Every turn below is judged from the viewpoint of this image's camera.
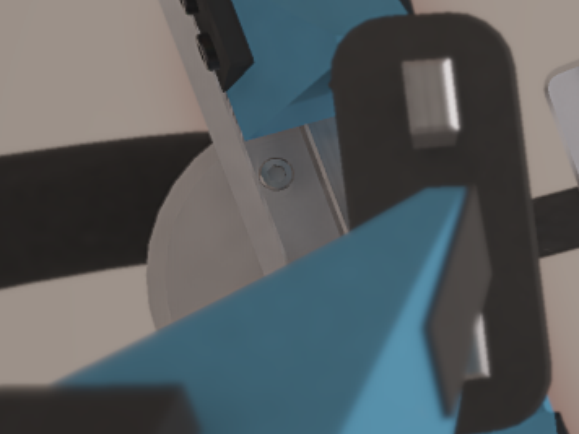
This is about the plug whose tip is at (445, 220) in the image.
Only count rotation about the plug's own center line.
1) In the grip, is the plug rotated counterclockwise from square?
no
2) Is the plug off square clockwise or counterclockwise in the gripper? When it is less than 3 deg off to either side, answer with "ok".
clockwise
